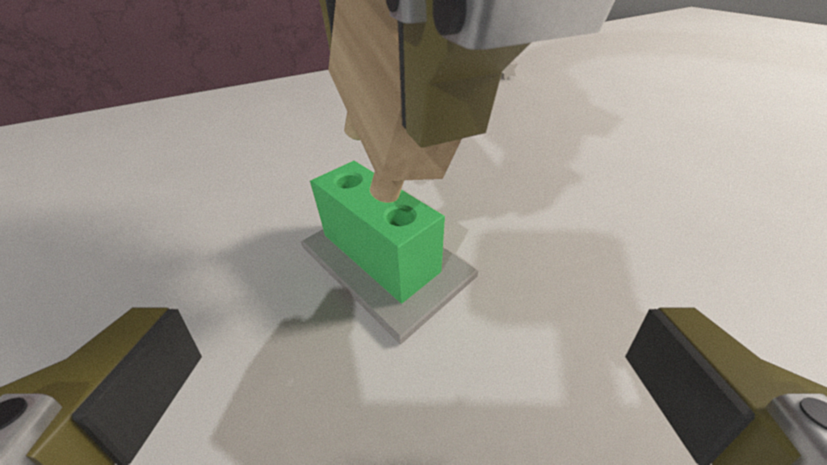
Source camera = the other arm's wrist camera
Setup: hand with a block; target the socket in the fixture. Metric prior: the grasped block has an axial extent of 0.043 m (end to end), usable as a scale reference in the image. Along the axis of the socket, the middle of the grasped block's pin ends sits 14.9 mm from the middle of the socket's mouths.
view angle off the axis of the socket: 54°

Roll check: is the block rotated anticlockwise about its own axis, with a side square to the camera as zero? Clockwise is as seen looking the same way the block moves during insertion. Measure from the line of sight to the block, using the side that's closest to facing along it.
yes
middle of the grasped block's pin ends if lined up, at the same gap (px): [367, 159]
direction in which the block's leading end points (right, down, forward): [-0.30, 0.63, 0.71]
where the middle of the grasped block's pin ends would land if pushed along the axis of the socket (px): [373, 198]

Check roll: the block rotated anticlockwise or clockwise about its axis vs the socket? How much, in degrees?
20° clockwise

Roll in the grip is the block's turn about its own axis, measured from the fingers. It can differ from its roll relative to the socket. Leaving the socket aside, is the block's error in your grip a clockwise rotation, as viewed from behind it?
No

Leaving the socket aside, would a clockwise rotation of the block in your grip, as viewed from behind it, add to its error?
No
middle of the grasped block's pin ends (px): [369, 161]

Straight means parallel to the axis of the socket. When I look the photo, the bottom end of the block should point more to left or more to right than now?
right
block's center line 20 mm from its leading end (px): [383, 104]

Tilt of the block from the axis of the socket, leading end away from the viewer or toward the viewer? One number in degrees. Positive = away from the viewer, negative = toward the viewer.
8

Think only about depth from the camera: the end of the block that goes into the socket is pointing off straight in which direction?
Away from the camera

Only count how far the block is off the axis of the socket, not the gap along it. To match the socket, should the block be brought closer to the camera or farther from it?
Farther

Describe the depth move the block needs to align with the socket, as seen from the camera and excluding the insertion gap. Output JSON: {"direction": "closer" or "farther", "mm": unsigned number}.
{"direction": "farther", "mm": 1.2}
